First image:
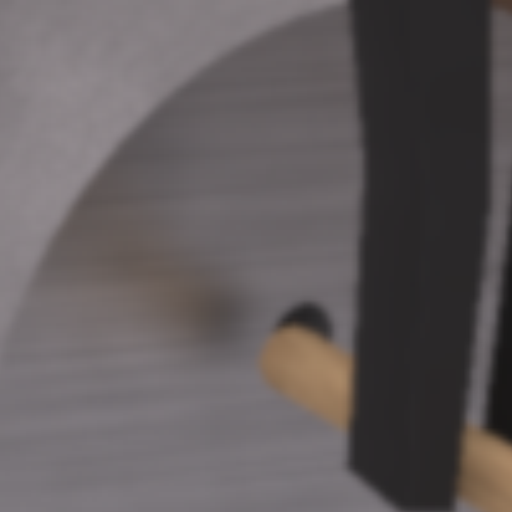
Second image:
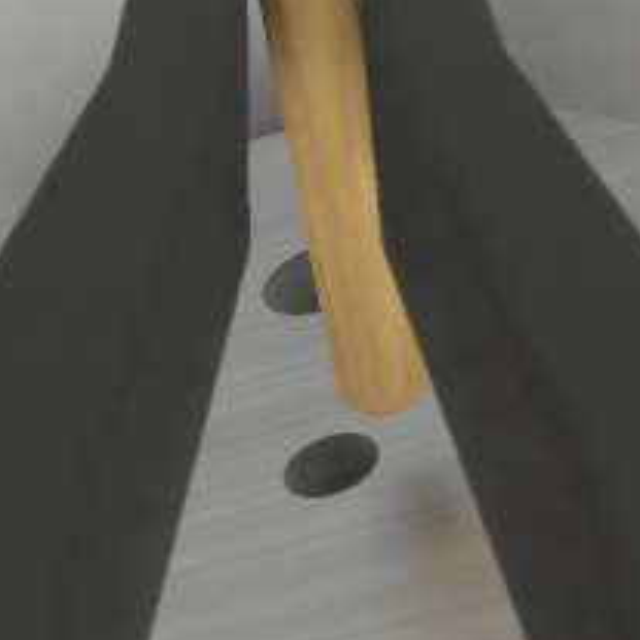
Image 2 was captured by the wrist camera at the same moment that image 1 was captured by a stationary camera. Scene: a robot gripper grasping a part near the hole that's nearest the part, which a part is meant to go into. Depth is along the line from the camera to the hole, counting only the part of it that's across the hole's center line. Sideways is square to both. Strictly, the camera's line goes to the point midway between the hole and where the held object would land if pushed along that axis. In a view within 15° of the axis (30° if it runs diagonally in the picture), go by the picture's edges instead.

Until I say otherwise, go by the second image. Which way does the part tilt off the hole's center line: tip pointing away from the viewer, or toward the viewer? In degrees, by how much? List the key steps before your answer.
If it were straight, the part would be seen about 57° from end-on
It's seen about 55° from end-on
Its tail end leans 57 - 55 = 2° toward the viewer, so its tip points away from the viewer
Final answer: Away, 2 degrees
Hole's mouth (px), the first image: x=302, y=338
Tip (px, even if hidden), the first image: x=285, y=356
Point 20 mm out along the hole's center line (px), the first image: x=428, y=398
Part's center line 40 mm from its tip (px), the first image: x=496, y=479
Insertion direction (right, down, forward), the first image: [-0.51, -0.24, 0.83]
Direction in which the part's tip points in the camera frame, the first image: [-0.38, -0.23, 0.89]
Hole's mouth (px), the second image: x=331, y=464
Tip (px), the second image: x=384, y=395
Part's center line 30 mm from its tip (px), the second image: x=314, y=33
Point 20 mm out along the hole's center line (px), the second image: x=245, y=242
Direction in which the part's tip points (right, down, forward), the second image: [0.19, 0.89, 0.41]
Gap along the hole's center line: 4.6 mm
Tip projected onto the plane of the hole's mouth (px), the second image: x=403, y=445
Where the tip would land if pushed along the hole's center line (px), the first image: x=256, y=342
